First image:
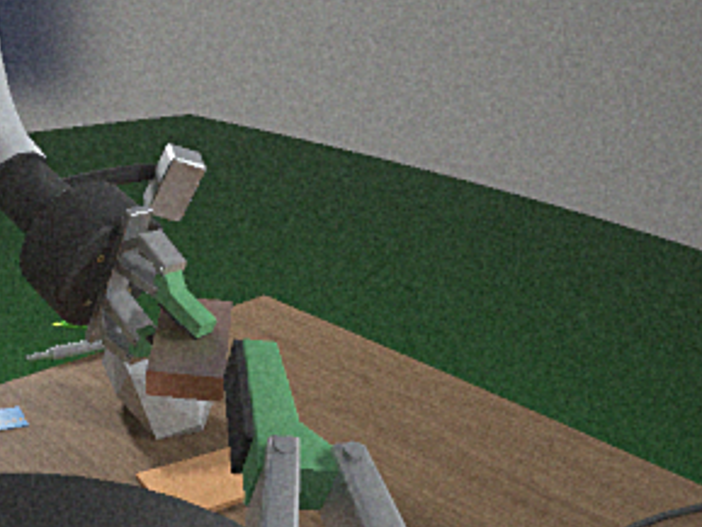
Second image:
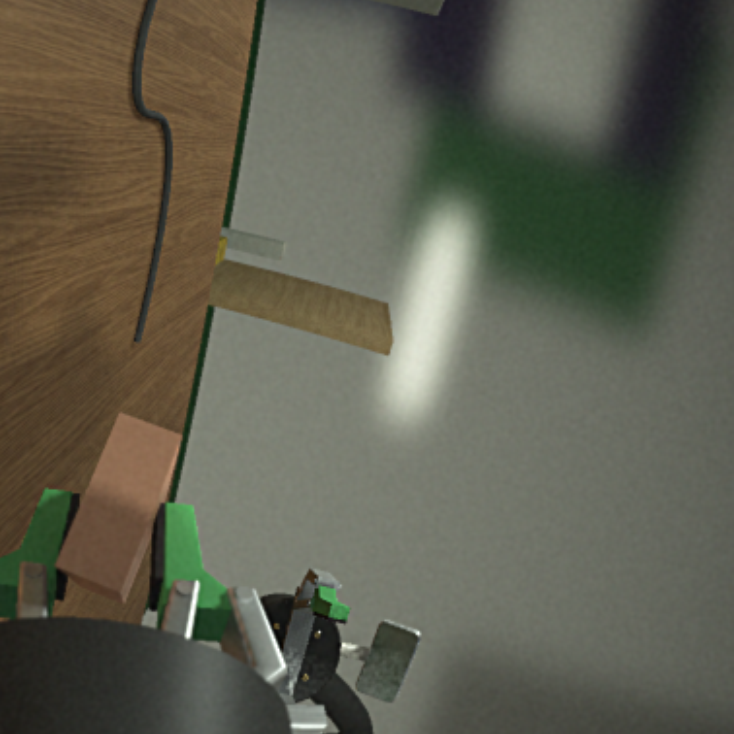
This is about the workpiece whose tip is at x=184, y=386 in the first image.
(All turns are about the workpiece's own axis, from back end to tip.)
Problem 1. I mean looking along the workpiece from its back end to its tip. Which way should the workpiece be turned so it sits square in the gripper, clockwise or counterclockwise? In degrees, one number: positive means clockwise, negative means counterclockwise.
-15
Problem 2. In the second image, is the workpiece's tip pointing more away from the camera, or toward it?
Away
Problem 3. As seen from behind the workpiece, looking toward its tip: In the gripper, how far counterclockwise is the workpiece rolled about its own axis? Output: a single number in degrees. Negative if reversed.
-15
